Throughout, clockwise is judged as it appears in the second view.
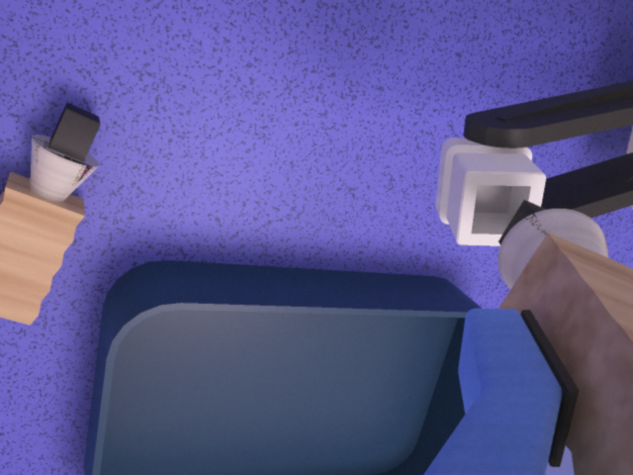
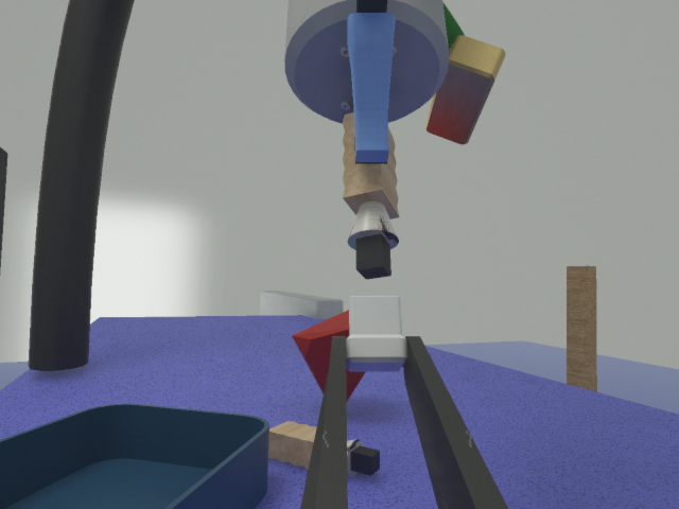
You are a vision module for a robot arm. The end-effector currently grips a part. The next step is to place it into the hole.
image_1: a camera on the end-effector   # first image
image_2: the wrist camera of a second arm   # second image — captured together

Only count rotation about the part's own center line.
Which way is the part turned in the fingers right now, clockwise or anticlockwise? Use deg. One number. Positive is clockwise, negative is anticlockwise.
-22
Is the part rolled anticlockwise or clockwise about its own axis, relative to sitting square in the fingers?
Anticlockwise
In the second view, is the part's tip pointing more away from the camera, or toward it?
Toward
